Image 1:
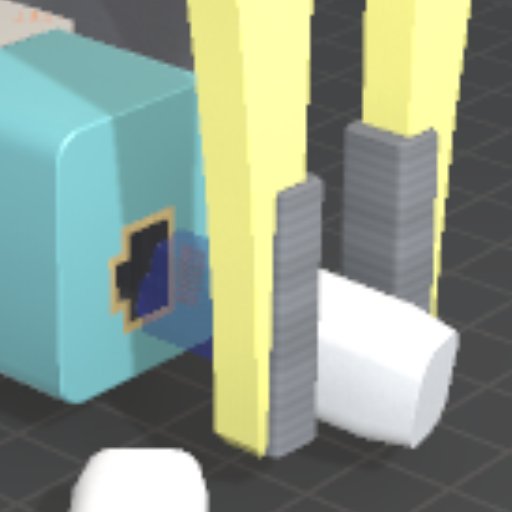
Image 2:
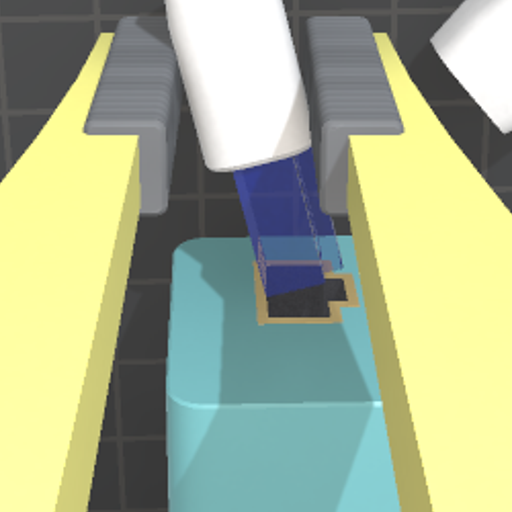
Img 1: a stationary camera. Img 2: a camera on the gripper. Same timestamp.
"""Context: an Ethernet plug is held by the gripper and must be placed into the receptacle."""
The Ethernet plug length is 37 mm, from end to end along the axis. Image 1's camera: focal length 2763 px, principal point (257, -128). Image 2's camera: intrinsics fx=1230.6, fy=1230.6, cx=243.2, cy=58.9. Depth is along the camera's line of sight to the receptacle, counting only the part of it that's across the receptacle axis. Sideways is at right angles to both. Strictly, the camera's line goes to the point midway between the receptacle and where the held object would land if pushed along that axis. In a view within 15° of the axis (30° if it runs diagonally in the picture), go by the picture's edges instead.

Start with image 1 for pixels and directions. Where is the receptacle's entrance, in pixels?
(148, 269)
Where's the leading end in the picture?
(159, 279)
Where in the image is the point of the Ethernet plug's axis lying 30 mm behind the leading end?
(379, 367)
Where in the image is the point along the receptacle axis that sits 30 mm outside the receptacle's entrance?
(336, 344)
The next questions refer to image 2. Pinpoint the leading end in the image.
(294, 273)
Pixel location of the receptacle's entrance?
(295, 290)
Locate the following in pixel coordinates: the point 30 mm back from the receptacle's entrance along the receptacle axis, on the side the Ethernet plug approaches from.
(299, 37)
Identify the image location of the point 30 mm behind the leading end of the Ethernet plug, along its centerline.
(228, 18)
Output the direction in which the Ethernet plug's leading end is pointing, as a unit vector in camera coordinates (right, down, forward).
[0.25, 0.96, 0.16]
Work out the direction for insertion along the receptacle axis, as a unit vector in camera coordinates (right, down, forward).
[0.00, 0.95, 0.32]
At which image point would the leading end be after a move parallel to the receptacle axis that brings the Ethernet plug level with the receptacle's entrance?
(294, 287)
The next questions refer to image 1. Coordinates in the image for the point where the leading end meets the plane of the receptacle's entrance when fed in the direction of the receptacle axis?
(148, 275)
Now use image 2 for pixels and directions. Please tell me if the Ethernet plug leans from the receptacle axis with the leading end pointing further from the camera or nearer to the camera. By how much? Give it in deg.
Nearer, 9°
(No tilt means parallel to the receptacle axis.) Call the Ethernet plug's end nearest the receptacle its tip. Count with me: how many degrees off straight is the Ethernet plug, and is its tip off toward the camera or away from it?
9 degrees, toward the camera.
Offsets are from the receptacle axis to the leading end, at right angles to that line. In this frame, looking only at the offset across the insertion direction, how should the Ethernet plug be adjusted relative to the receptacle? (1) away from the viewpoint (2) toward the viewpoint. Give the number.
2
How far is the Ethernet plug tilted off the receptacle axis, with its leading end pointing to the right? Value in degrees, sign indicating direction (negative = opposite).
+15
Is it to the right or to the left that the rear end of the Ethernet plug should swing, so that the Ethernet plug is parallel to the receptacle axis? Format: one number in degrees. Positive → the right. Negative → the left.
+15
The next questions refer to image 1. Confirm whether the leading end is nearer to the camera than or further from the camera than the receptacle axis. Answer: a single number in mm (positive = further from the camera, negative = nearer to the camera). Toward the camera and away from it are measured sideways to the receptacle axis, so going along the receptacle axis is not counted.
+0.5
